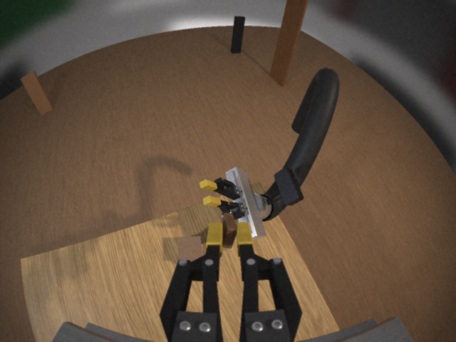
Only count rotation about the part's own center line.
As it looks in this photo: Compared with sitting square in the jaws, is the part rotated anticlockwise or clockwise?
Clockwise
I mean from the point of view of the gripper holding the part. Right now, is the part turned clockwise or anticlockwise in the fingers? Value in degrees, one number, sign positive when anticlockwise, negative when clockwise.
-17
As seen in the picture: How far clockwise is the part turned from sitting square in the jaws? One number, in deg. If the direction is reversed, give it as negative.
17
